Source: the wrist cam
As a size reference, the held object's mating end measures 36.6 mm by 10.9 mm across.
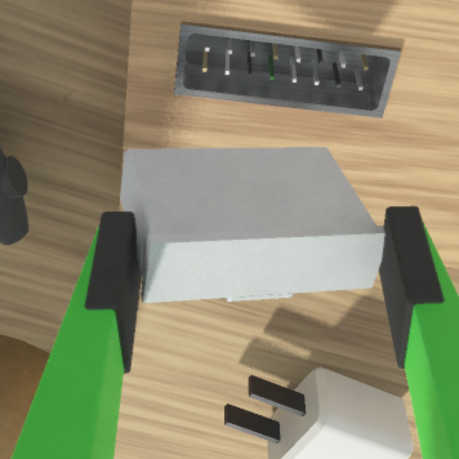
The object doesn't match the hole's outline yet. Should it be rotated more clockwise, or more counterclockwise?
It should be rotated more counterclockwise.
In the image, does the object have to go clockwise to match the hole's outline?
No.
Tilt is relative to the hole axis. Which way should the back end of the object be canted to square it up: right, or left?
It should be canted left.
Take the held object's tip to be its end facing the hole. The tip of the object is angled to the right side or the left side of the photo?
It is angled to the left side.
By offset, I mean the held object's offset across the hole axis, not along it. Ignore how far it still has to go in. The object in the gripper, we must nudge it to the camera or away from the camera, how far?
To the camera, 9 mm.
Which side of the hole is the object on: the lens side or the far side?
the far side
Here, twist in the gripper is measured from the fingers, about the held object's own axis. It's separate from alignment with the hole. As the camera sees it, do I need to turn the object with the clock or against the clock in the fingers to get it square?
against
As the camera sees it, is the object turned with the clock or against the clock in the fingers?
with
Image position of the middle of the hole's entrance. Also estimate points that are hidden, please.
[285, 73]
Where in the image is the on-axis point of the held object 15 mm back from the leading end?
[250, 225]
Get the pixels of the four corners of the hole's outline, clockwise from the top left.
[188, 32], [391, 57], [377, 111], [182, 88]
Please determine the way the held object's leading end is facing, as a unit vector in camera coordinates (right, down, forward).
[-0.27, -0.63, 0.73]
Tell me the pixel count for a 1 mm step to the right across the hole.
5.5
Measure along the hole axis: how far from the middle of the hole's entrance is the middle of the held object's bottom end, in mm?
18 mm
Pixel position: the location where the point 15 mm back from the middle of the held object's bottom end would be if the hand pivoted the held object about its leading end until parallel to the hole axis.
[225, 226]
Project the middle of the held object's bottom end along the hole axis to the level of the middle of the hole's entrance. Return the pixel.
[226, 120]
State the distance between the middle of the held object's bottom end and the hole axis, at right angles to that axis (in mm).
15
